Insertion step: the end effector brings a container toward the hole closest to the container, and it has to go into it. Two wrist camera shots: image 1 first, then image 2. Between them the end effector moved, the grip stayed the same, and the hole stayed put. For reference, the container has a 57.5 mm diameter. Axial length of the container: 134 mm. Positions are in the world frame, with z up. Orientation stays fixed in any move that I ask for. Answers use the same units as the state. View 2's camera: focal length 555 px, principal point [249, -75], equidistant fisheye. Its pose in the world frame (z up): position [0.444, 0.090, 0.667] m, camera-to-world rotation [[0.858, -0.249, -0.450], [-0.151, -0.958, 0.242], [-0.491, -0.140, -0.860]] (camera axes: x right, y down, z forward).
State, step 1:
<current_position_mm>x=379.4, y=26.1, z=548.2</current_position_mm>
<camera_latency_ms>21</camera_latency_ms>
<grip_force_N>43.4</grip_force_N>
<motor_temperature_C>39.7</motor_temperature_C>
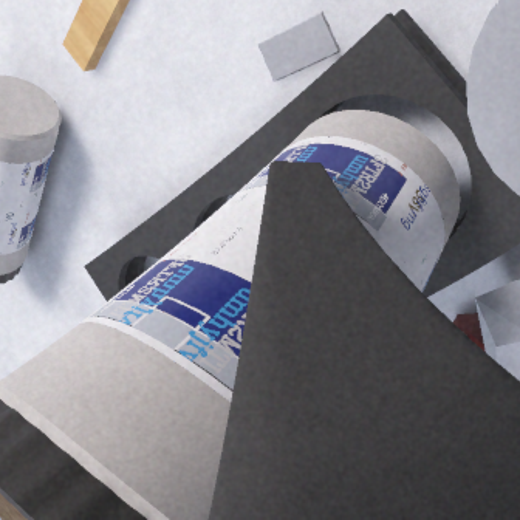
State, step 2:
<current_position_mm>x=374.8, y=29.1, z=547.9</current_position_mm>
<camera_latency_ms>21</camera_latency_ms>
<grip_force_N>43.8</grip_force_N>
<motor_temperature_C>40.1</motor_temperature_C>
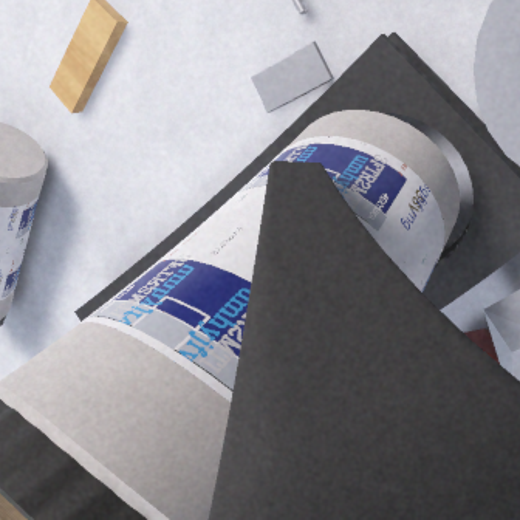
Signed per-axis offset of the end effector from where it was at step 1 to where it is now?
x=-4.6, y=3.0, z=-0.3
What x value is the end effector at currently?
374.8 mm
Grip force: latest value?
43.8 N
